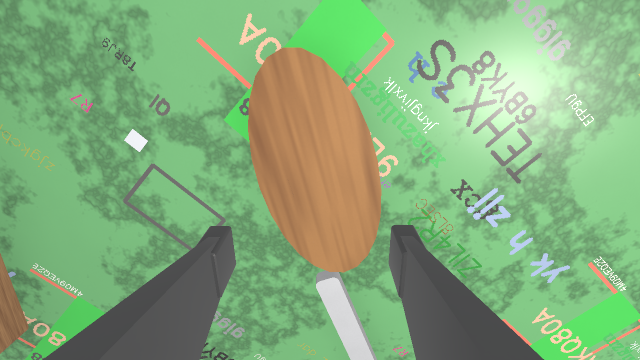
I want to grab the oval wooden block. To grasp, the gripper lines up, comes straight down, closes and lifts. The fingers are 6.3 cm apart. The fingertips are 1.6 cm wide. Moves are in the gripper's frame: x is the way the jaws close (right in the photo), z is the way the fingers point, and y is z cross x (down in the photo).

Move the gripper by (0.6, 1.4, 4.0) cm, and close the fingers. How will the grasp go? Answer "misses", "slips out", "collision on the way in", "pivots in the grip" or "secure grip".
secure grip

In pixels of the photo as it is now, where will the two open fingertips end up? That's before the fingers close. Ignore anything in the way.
(268, 226) and (384, 226)

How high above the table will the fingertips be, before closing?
0.6 cm
